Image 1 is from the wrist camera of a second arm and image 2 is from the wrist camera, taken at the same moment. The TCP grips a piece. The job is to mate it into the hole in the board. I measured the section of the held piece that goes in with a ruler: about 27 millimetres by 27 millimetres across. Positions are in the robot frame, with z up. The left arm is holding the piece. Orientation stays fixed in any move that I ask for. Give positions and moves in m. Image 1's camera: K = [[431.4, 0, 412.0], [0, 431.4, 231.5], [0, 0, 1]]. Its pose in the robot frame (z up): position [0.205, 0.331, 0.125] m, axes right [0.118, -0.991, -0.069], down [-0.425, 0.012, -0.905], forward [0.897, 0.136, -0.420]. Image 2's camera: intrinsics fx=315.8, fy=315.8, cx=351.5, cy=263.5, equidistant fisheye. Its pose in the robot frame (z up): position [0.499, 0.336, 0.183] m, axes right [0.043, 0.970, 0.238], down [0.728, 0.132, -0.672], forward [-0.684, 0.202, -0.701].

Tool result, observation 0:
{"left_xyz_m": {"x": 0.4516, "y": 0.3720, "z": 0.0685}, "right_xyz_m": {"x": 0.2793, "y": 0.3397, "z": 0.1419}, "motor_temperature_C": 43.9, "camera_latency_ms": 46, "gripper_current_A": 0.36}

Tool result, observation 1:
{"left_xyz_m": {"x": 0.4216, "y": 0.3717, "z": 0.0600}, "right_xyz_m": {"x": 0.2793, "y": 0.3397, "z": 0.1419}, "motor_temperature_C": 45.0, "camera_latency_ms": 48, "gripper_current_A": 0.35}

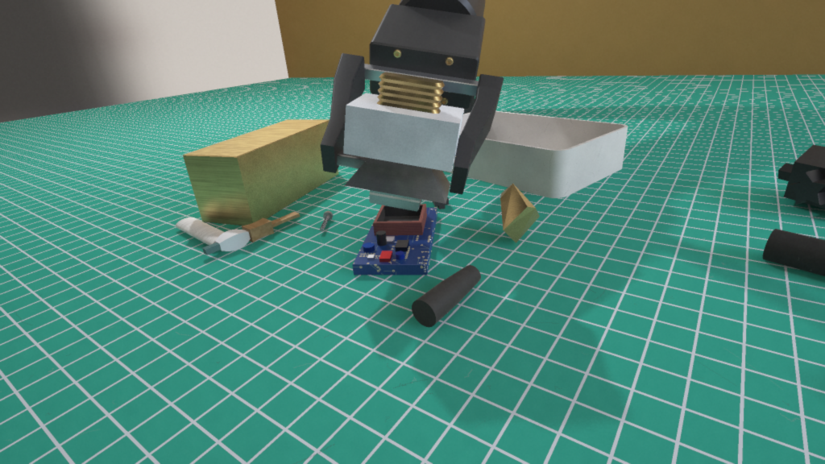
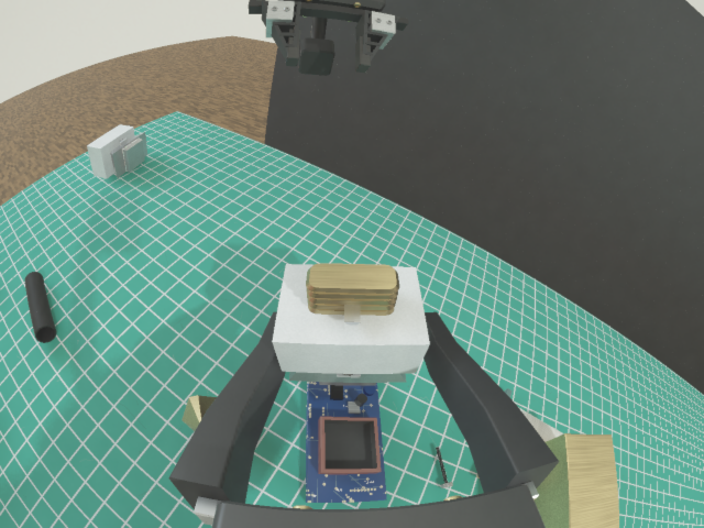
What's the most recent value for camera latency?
48 ms
